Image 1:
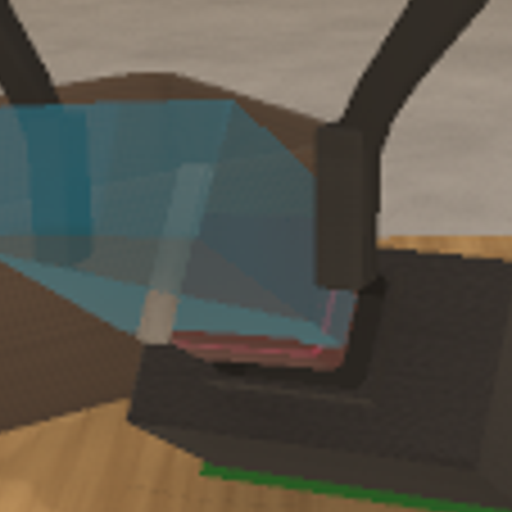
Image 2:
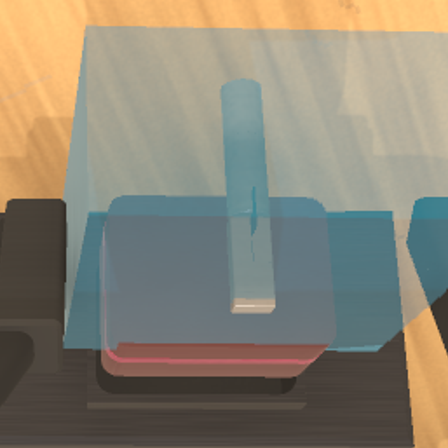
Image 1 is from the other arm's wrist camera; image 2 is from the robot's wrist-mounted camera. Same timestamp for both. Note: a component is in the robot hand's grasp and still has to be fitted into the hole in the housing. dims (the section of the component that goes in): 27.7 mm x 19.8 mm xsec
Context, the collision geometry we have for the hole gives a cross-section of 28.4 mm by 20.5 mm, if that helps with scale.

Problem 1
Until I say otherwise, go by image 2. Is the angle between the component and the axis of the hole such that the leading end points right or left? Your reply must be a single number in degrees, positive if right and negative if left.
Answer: -4.0
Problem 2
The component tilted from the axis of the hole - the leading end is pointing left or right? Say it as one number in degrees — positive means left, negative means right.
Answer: +4.0
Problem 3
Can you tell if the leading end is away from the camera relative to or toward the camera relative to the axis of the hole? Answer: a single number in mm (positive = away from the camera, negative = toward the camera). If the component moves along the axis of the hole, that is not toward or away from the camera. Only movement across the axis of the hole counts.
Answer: 0.0
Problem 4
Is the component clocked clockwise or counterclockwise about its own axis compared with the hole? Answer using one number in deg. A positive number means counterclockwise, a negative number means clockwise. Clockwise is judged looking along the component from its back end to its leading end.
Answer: +0.7
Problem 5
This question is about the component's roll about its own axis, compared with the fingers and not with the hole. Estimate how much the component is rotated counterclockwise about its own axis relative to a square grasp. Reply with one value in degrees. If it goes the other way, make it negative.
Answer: +0.7
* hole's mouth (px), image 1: (298, 323)
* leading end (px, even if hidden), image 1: (280, 308)
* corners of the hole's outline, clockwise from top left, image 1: (236, 259), (390, 274), (364, 391), (209, 372)
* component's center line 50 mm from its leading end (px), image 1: (120, 192)
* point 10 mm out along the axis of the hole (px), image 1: (276, 305)
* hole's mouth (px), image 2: (194, 324)
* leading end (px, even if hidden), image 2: (199, 308)
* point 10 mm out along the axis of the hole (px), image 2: (200, 304)
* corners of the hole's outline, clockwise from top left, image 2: (95, 257), (289, 257), (297, 394), (96, 393)
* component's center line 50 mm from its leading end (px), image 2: (281, 159)
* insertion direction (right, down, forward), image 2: [0.03, 0.33, 0.94]
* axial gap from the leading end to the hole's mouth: 8.0 mm
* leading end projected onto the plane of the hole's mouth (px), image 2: (195, 324)
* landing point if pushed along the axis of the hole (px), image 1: (297, 323)
